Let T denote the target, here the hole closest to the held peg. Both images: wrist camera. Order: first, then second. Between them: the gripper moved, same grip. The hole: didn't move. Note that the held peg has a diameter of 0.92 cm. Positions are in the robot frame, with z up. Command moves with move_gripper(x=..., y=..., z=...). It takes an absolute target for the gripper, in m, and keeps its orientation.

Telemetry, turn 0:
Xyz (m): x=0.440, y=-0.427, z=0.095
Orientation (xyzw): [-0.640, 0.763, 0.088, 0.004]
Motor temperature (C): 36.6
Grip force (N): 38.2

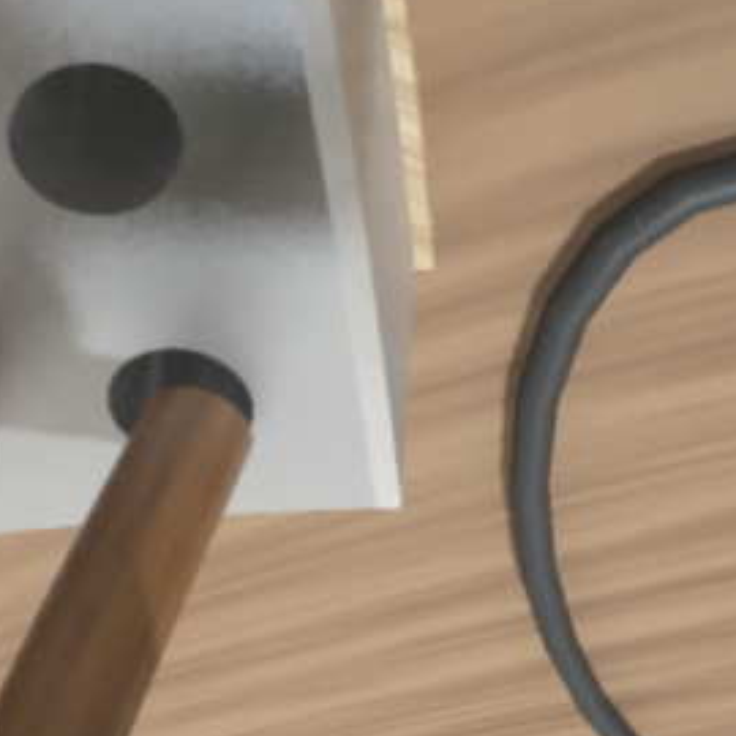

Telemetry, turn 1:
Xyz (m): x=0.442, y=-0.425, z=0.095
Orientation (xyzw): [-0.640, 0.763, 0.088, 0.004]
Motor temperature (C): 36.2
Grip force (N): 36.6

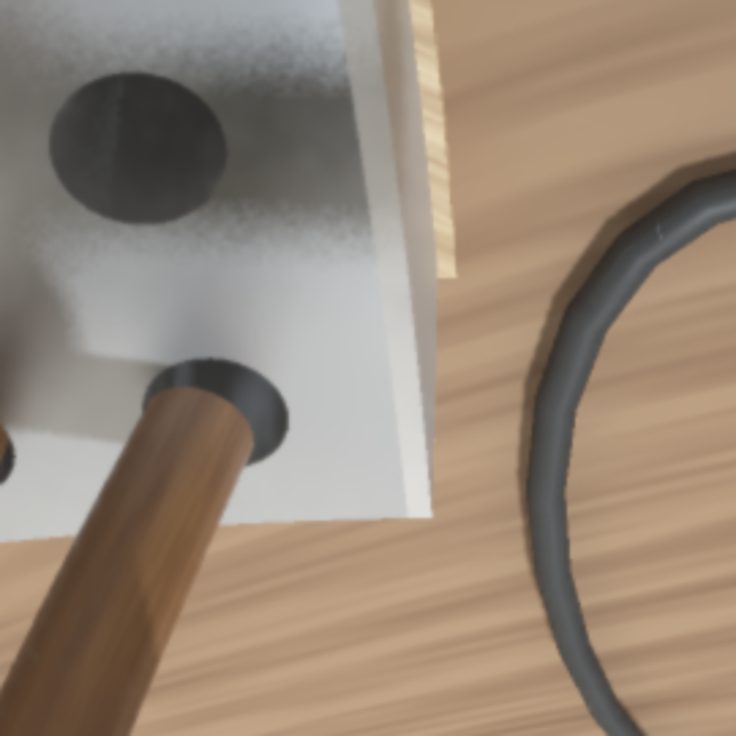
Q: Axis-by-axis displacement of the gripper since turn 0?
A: x=0.002, y=0.002, z=0.000

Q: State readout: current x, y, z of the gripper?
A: x=0.442, y=-0.425, z=0.095

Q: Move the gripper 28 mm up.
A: move_gripper(x=0.442, y=-0.425, z=0.123)
